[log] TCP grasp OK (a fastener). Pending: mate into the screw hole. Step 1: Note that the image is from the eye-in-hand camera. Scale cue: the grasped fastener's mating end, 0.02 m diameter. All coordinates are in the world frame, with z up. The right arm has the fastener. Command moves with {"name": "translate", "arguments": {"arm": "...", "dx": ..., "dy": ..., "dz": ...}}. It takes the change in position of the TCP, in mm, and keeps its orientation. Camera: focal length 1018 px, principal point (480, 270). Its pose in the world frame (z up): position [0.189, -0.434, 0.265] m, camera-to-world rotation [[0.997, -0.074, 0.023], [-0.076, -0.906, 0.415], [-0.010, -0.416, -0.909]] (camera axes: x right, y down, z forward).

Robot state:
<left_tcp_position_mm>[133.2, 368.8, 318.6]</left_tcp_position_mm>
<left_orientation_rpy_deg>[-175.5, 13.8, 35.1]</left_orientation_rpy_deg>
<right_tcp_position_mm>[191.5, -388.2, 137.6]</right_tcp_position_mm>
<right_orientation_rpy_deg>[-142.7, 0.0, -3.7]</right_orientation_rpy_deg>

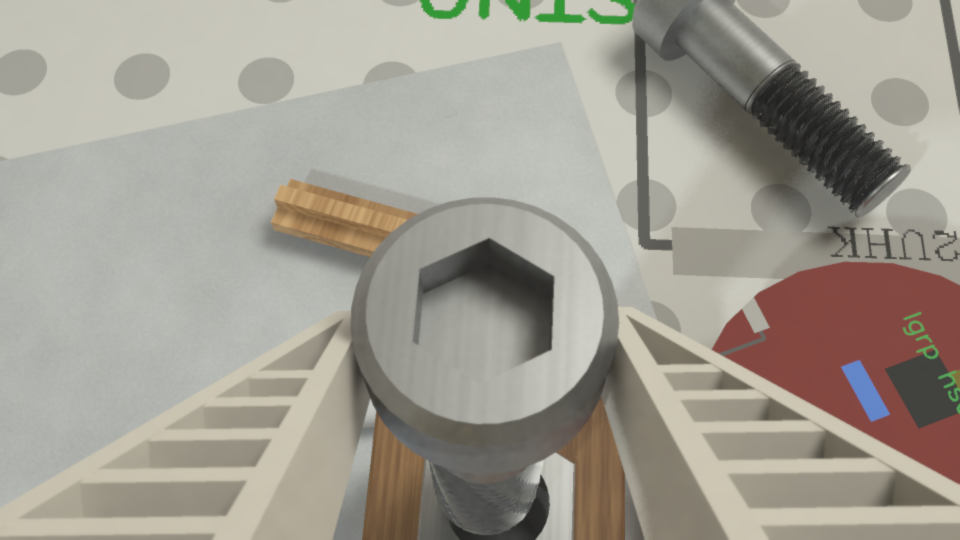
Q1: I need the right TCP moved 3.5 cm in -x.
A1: {"name": "translate", "arguments": {"arm": "right", "dx": -35.0, "dy": 0.0, "dz": 0.0}}
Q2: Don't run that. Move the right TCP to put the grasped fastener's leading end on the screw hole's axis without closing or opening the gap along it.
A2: {"name": "translate", "arguments": {"arm": "right", "dx": 2.0, "dy": -2.2, "dz": 0.0}}
